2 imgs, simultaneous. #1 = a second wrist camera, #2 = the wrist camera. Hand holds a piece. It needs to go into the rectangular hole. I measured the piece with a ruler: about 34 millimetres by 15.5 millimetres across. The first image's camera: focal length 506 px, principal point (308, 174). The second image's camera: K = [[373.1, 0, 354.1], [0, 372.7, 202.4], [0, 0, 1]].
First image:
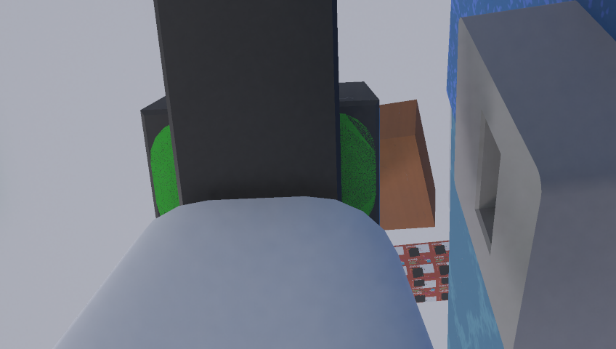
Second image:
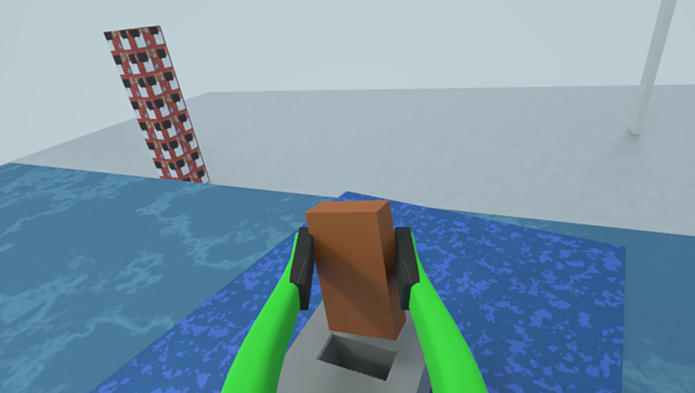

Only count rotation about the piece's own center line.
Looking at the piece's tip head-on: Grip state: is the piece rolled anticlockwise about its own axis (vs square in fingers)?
Yes

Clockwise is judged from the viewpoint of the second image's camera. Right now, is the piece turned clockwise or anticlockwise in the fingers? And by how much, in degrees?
Clockwise, 25°

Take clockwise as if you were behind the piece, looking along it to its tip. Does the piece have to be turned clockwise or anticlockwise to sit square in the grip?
Anticlockwise
